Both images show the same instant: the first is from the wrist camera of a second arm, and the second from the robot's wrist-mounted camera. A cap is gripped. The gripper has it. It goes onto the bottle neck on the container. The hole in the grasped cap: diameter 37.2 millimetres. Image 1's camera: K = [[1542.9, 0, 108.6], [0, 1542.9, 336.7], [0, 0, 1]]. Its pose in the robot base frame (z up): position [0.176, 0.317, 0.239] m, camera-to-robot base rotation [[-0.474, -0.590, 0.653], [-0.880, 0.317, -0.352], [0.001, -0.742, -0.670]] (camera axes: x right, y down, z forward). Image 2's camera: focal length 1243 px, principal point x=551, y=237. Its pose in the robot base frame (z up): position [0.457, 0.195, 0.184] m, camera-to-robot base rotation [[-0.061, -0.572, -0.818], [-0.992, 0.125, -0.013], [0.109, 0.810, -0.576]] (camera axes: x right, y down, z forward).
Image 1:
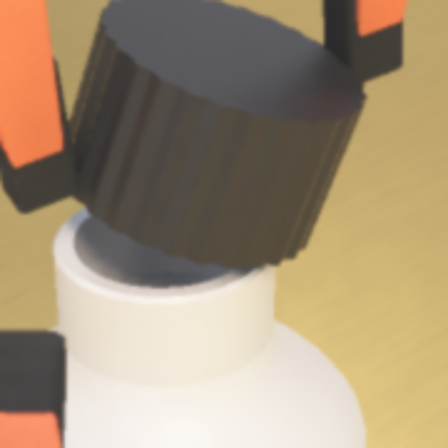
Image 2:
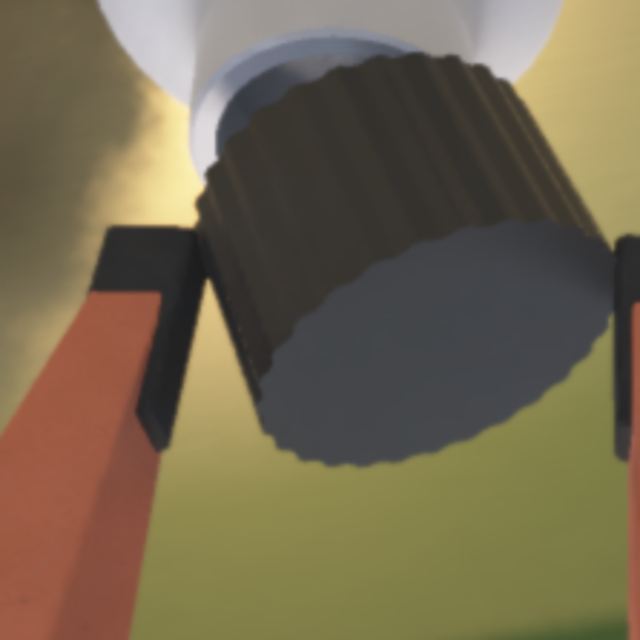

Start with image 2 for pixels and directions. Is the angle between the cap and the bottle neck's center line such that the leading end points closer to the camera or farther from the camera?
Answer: closer
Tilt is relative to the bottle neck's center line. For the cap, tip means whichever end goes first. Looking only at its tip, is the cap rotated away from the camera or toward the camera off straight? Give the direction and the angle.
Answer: Toward the camera, 4°
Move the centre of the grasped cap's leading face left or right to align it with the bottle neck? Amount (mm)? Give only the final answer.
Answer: left, 3.7 mm
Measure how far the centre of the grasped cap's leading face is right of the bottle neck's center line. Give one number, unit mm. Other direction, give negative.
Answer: +3.7
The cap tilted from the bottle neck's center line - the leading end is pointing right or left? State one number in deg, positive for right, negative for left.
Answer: -18
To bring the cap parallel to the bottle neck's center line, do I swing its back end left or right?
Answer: left
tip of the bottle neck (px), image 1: x=164, y=238
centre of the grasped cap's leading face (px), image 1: x=184, y=195
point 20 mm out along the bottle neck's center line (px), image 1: x=161, y=125
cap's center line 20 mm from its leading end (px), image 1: x=224, y=81
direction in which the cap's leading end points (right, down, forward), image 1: [-0.28, 0.80, 0.53]
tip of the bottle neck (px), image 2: x=338, y=149
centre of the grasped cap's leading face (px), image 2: x=370, y=188
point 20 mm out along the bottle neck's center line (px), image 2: x=339, y=272
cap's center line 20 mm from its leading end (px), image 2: x=431, y=319
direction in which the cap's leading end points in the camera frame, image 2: [-0.41, -0.73, 0.54]
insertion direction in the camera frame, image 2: [-0.12, -0.72, 0.68]
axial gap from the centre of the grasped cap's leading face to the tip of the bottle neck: 7.1 mm
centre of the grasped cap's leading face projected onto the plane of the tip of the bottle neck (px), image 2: x=369, y=147
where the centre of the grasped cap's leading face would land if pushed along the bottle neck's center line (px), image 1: x=185, y=233
